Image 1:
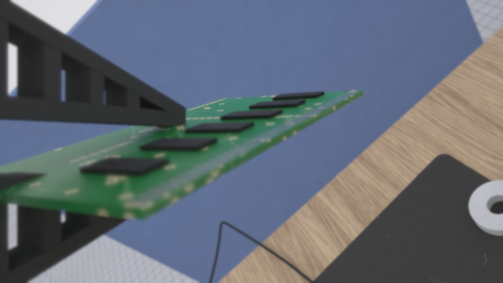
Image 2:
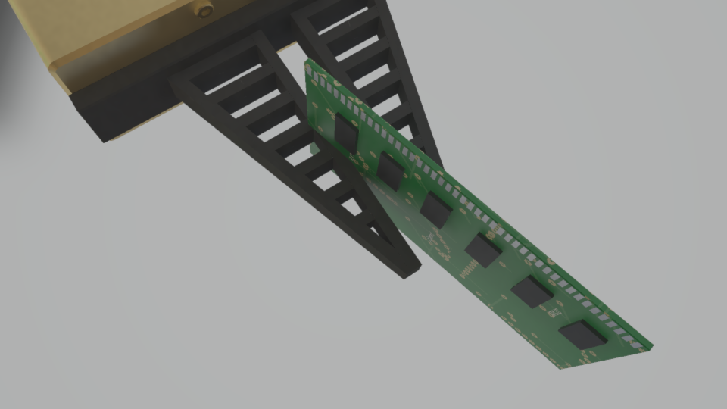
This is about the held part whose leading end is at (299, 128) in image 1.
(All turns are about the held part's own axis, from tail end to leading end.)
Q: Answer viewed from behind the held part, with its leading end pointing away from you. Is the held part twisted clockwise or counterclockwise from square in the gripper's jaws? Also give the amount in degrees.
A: 15° clockwise
